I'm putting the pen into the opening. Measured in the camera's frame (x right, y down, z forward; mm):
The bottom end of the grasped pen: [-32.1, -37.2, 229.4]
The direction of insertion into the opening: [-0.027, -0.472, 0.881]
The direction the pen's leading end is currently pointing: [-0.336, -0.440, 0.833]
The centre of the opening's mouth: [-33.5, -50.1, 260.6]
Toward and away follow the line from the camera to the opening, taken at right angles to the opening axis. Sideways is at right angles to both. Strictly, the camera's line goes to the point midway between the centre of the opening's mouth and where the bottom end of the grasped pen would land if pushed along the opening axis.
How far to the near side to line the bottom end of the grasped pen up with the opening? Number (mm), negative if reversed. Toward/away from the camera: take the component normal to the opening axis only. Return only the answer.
-3.3
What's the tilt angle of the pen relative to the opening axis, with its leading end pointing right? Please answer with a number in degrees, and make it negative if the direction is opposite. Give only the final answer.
-17
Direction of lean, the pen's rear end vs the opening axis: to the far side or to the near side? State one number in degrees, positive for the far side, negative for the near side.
-6
